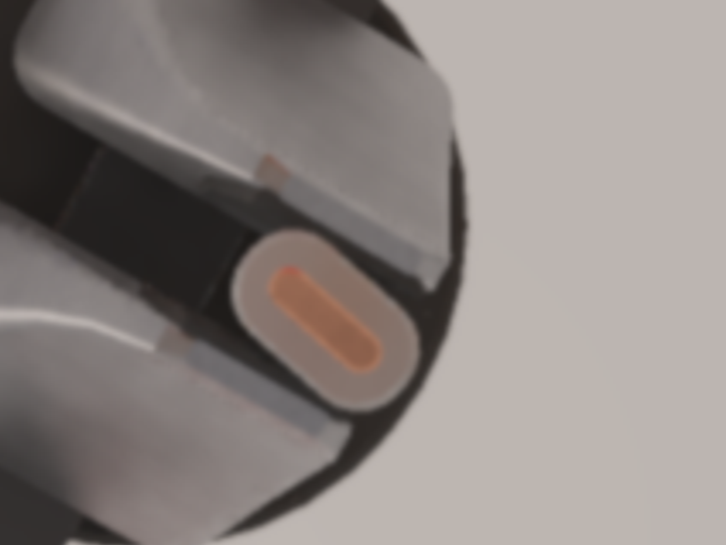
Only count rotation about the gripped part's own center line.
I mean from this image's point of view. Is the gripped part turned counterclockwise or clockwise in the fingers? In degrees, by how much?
Clockwise, 11°
